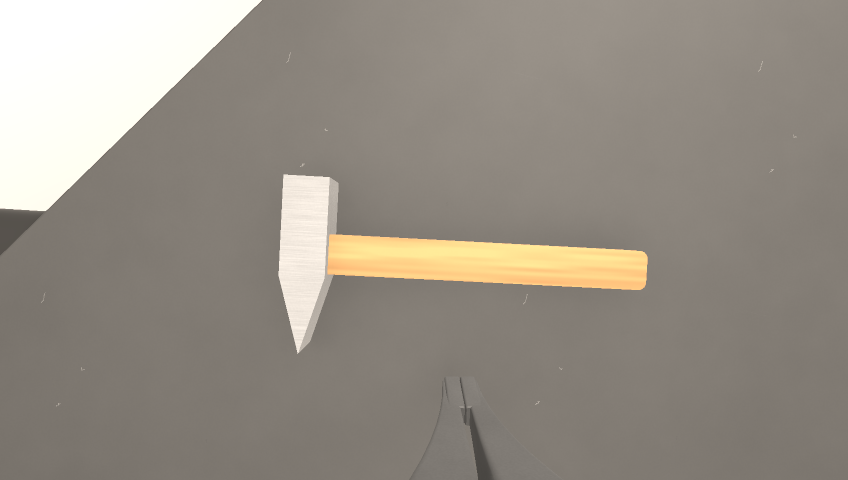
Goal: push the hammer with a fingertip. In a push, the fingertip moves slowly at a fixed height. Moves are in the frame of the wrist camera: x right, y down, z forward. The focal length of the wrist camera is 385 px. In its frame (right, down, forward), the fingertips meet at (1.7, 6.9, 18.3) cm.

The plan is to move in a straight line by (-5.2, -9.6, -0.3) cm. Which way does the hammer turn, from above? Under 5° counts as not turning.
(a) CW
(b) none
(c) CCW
c

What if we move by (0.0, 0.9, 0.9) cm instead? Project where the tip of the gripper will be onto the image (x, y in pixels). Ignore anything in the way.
(457, 394)

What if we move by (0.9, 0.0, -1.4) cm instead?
(483, 396)

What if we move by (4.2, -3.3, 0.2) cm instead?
(545, 313)
